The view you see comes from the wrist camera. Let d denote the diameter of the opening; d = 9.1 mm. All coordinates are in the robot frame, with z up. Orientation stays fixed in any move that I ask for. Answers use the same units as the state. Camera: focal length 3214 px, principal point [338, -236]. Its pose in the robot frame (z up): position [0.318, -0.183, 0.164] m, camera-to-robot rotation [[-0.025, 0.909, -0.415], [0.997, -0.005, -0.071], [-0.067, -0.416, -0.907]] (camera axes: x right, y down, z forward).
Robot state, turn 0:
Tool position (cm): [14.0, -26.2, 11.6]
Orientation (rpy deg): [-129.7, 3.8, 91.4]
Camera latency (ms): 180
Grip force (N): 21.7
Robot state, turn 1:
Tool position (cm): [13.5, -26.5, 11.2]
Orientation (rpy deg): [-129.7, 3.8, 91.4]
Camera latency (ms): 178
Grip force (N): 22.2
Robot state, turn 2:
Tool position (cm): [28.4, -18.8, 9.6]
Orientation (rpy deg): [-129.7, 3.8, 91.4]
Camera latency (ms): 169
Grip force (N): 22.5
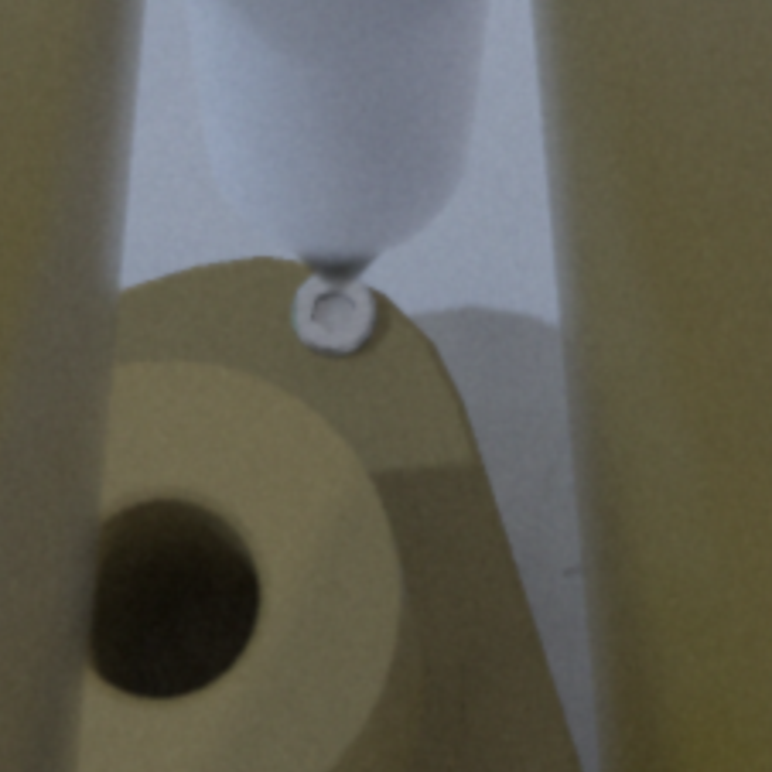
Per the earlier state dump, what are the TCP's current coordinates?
[28.4, -18.8, 9.6]
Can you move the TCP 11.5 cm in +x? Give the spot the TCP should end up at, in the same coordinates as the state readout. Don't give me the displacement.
[39.9, -18.8, 9.6]
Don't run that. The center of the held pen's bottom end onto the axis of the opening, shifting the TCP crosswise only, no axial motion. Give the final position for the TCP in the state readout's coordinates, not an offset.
[28.9, -19.8, 9.6]
